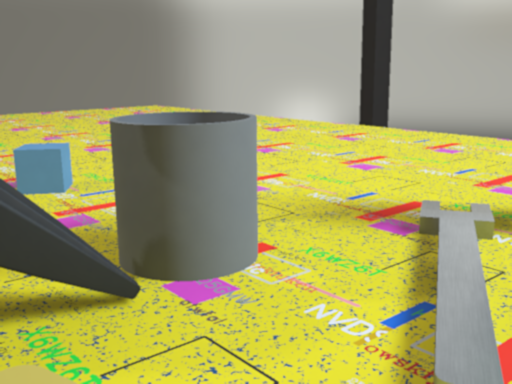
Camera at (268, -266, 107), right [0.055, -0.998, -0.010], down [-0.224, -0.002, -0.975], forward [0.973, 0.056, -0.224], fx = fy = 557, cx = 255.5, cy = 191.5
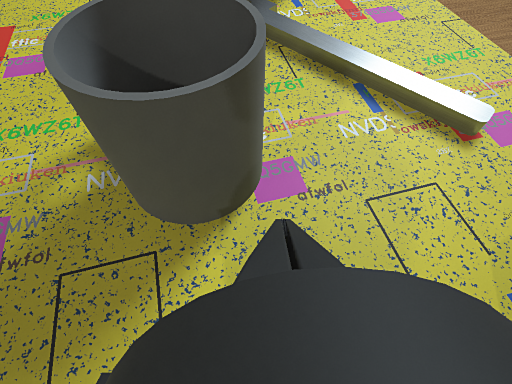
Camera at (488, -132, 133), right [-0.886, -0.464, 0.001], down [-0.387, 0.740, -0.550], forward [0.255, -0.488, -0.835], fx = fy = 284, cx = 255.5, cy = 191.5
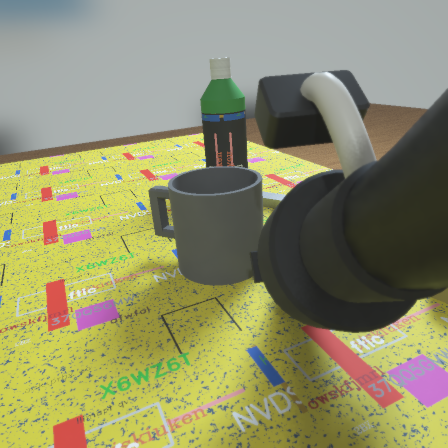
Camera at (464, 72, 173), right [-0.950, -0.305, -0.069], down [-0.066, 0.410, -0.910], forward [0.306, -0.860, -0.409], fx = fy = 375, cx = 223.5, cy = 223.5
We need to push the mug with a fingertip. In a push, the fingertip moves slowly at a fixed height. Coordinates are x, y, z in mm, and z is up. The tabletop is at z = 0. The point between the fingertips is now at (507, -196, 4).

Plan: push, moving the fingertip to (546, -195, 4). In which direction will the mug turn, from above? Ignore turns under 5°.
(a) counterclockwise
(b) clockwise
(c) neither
b

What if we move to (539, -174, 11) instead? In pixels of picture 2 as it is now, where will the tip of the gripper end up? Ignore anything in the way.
(201, 226)

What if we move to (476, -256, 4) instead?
(374, 164)
